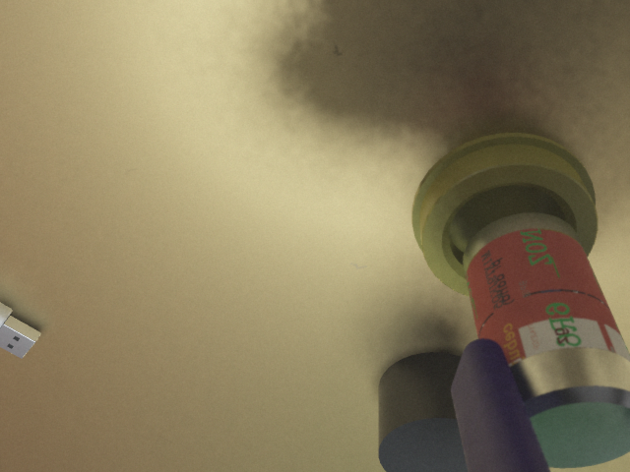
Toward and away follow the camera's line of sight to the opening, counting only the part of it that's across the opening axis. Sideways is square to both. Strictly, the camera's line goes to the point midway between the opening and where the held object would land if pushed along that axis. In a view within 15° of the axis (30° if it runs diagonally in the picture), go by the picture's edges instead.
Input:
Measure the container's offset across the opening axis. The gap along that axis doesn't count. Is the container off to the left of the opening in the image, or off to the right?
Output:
It's off to the right.
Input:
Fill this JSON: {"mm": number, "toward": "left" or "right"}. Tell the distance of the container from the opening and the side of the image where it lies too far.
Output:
{"mm": 1.6, "toward": "right"}
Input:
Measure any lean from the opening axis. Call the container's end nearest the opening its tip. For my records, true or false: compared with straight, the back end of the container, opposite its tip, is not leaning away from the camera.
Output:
False
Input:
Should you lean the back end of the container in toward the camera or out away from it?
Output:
toward
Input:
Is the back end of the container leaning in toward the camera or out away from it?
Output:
away
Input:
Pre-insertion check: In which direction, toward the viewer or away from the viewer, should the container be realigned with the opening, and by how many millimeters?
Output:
Toward the viewer, 2.5 mm
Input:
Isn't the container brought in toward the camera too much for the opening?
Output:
No
